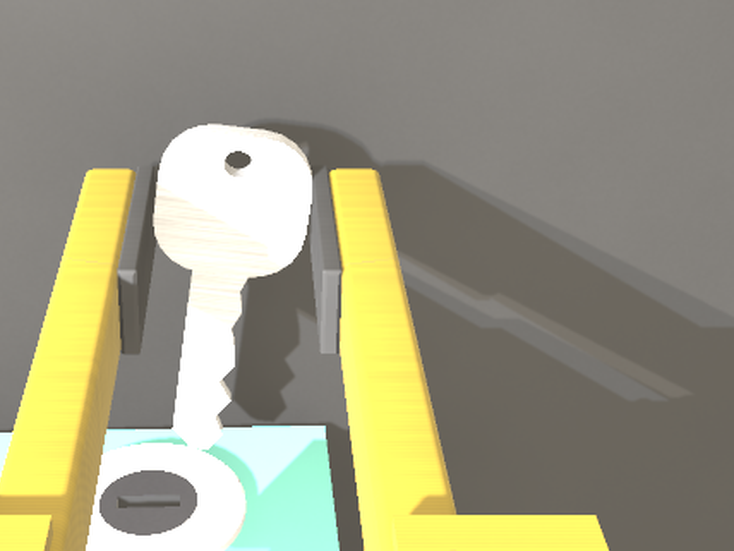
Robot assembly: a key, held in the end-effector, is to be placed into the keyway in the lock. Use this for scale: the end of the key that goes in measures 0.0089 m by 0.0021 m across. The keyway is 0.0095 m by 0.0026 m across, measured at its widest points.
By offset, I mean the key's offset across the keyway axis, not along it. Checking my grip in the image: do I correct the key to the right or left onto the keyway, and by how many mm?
Left, 8.2 mm
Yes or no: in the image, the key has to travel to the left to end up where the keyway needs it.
Yes
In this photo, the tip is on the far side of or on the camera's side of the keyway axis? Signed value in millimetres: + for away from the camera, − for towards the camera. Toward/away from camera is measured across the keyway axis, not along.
6.4
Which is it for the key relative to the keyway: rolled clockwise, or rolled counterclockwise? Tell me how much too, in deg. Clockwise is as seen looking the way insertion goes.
1 deg clockwise
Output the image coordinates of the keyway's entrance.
(148,501)
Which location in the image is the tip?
(199,444)
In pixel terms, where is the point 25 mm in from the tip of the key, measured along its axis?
(218,303)
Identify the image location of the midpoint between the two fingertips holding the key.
(232,202)
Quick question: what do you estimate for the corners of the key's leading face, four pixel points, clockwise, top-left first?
(191,439), (208,441), (208,449), (190,447)
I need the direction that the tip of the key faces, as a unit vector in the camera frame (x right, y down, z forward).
[-0.13, 0.92, 0.38]
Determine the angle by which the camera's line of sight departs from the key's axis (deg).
54
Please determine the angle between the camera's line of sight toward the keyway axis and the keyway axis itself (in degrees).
51
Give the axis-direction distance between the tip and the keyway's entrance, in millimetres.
4.9
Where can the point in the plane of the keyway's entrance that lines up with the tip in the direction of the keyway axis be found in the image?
(200,470)
